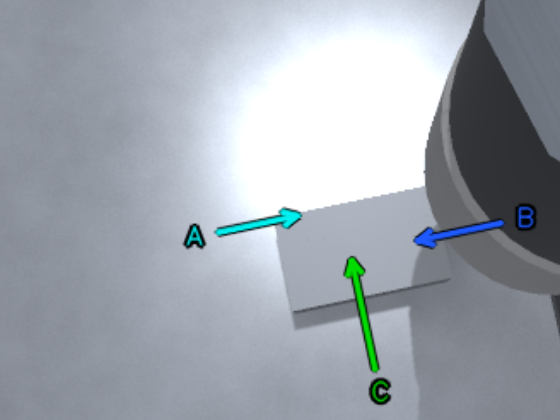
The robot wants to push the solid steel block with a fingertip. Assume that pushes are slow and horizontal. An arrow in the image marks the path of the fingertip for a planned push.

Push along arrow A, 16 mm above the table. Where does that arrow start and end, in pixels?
From [218, 232] to [297, 215]

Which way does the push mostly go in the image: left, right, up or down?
right

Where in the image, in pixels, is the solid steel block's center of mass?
[362, 250]

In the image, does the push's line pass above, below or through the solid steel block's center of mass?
Above it

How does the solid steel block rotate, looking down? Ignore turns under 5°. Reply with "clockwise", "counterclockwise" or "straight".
clockwise
